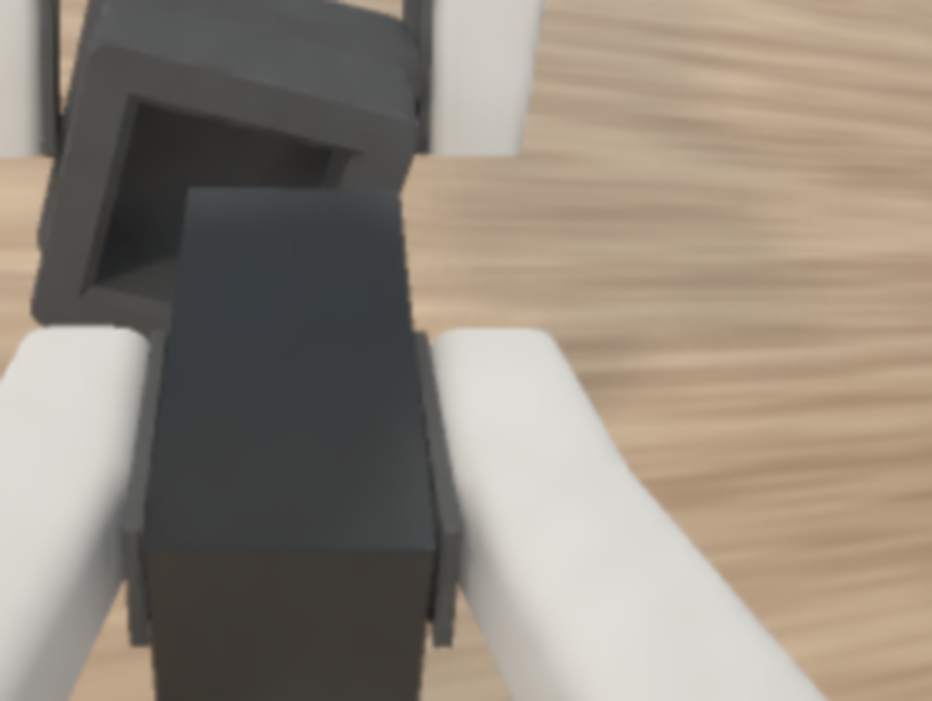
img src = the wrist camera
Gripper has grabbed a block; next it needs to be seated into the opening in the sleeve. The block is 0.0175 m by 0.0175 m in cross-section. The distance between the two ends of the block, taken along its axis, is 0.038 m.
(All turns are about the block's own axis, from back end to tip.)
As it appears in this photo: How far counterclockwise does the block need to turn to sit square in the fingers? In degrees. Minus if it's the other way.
0
